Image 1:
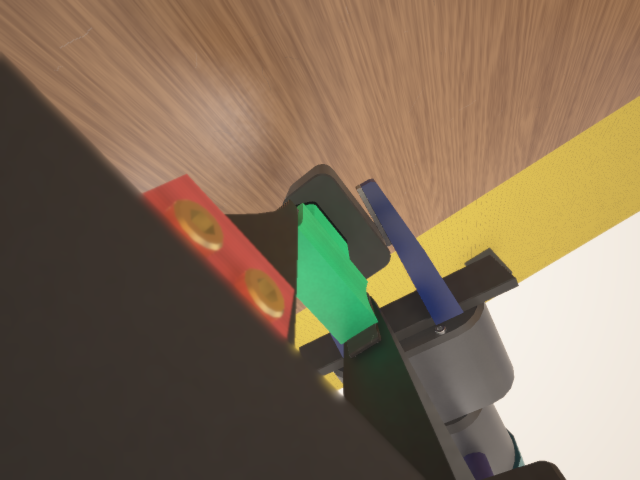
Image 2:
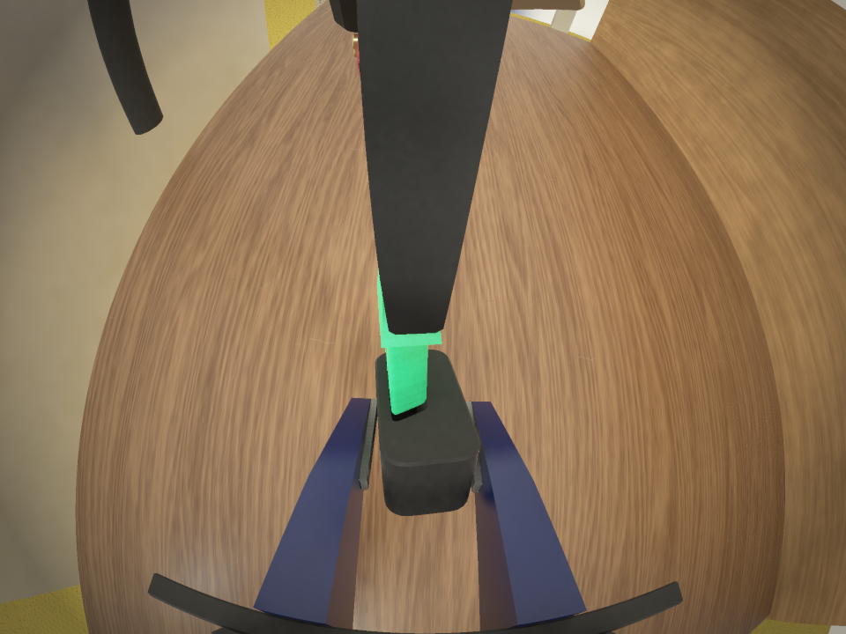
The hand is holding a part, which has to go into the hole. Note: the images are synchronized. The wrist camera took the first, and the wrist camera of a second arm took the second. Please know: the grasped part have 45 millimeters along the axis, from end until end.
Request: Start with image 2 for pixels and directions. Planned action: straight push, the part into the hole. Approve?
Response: Yes. It's lined up and straight, so slide it straight in.

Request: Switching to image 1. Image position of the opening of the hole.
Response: (322, 229)

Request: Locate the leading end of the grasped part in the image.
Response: (322, 231)

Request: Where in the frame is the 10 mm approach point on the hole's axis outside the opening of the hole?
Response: (322, 238)

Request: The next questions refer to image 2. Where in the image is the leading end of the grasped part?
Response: (404, 379)

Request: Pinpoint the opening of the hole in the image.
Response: (405, 384)

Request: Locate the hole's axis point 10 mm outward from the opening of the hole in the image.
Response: (405, 355)

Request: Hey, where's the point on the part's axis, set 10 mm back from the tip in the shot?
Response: (404, 350)

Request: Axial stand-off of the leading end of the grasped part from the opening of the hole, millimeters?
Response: 1.7 mm

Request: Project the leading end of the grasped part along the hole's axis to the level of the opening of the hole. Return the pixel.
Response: (404, 384)

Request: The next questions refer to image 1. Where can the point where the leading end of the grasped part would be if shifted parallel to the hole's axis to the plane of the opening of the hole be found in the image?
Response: (322, 229)
